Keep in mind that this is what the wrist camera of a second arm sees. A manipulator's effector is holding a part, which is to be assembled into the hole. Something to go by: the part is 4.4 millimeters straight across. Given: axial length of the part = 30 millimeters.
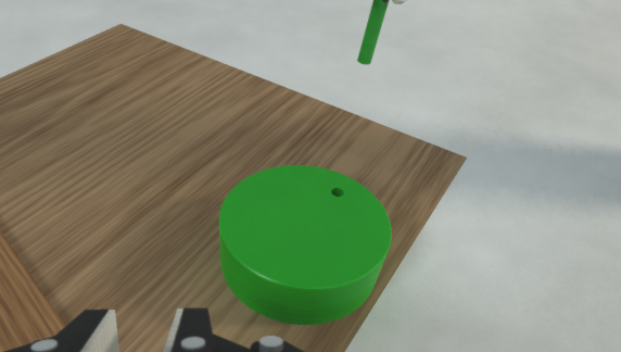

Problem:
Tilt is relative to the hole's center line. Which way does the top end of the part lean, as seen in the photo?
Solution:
Right
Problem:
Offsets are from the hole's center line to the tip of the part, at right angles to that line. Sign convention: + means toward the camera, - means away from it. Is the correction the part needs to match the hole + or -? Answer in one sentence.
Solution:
The correction is -.
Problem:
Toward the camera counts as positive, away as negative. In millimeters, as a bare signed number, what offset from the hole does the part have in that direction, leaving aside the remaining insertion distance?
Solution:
3.3
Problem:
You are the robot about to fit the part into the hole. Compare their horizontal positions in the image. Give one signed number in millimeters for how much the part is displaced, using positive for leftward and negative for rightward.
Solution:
+1.1 mm
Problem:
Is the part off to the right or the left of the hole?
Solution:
It's off to the left.
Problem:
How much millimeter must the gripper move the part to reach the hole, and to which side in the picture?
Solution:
1.1 mm to the right
